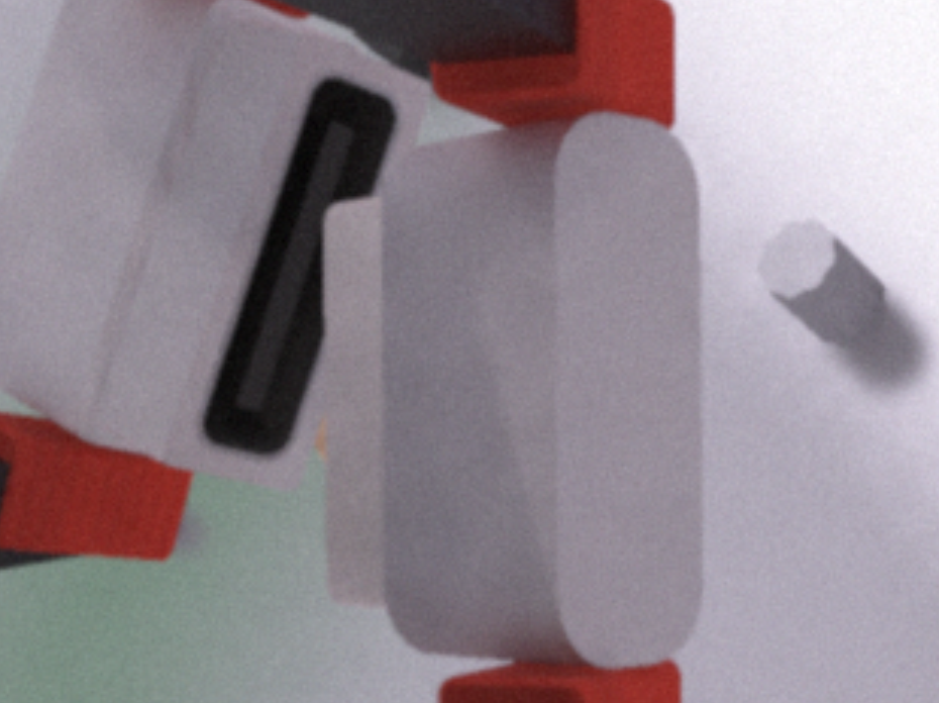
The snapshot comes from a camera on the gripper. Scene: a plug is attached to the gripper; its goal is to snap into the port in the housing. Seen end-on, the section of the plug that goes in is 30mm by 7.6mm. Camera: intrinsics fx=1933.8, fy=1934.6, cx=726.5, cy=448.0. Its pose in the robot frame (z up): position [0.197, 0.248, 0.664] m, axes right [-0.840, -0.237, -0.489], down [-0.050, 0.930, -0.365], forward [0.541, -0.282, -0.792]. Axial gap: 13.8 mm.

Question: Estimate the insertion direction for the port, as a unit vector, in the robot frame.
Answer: [0.95, -0.28, -0.11]
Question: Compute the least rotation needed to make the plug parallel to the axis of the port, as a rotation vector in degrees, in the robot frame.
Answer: [-3, -4, -16]
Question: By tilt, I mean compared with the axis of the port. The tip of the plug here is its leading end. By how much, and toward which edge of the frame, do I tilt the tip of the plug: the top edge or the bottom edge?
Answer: 17° toward the top edge
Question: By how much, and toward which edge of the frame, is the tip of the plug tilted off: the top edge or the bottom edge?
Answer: 17° toward the bottom edge
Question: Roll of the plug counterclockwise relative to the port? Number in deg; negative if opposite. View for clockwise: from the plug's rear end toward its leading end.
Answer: 11
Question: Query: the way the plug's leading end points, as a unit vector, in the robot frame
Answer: [0.98, 0.00, -0.18]
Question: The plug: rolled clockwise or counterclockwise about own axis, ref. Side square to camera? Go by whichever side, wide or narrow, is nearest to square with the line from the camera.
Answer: clockwise
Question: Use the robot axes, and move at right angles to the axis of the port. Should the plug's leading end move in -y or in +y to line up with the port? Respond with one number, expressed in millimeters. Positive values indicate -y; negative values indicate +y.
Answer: 7.3
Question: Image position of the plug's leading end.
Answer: (365, 404)
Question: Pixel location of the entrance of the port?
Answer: (300, 269)
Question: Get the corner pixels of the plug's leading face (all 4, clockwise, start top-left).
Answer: (322, 200), (404, 210), (407, 601), (324, 607)
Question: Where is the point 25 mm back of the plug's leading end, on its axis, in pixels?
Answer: (596, 392)
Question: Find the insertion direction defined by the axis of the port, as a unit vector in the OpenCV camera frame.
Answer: [-0.68, -0.27, 0.68]
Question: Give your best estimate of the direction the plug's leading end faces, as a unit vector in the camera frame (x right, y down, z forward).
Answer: [-0.74, 0.02, 0.67]
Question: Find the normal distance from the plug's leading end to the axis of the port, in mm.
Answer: 7.7 mm
